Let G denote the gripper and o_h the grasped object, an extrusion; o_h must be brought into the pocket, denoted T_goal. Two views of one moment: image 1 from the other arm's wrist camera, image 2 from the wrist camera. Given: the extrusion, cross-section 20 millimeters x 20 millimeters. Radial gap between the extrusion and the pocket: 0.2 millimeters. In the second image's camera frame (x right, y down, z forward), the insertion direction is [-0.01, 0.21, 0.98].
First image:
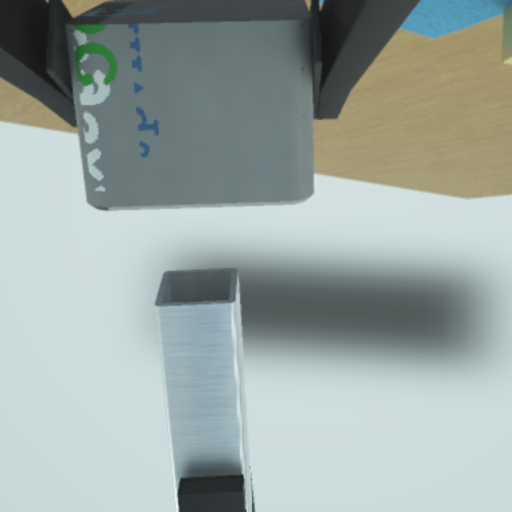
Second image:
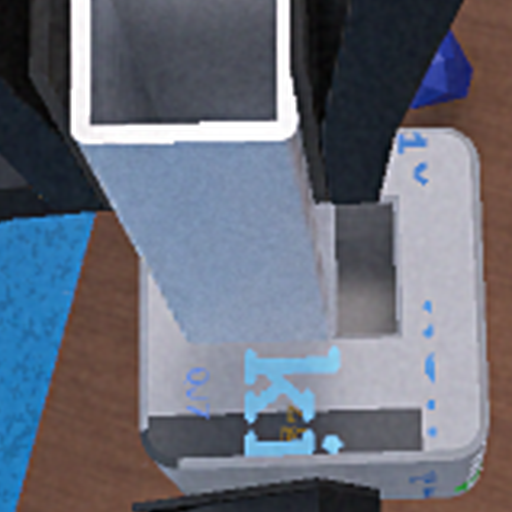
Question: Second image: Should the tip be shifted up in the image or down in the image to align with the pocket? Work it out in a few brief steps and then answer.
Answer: Tip at (259, 268), pocket at (326, 267)
Gap along the axis ≈ 28.9 mm
Pushed straight in, it lands at (277, 319)
Its miss has a component of 52.1 px down in the image
Scale that way ≈ 6.53 px/mm
Offset = 52.1 / 6.53 = 8.0 mm
=> Up
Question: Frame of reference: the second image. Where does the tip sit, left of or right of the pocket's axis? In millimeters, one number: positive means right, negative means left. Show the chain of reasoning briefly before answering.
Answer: Tip at (259, 268), pocket at (326, 267)
Gap along the axis ≈ 28.9 mm
Pushed straight in, it lands at (277, 319)
Its miss has a component of 48.5 px left
Scale that way ≈ 6.78 px/mm
Offset = 48.5 / 6.78 = 7.2 mm
=> -7.2
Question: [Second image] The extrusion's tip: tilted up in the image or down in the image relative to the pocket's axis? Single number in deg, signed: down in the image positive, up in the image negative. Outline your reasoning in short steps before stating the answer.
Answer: Tip at (259, 268)
50 mm back along its center line: (218, 141)
If it were straight, that would be at (217, 144)
The difference has a component of 3.1 px up in the image
At about 9.04 px/mm, that's 3.1 / 9.04 = 0.3 mm
Its back end leans asin(0.3 / 50) = 0° that way
=> 0
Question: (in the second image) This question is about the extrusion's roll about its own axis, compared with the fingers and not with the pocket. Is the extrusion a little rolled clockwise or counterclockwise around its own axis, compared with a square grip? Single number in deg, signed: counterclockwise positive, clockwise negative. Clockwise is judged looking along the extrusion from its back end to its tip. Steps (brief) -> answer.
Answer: Across its tip, its midline runs from (183, 270) to (335, 266)
Square in the fingers, that would run from (183, 270) to (335, 266)
So it's rolled about 0°
=> 0
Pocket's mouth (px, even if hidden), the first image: (223, 170)
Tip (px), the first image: (198, 286)
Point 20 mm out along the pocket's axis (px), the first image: (227, 242)
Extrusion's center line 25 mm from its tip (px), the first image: (204, 369)
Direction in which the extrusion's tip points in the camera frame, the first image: [-0.02, -0.94, -0.34]
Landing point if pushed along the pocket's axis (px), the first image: (190, 180)
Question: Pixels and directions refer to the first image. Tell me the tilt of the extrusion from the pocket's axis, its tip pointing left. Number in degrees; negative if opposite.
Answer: 0
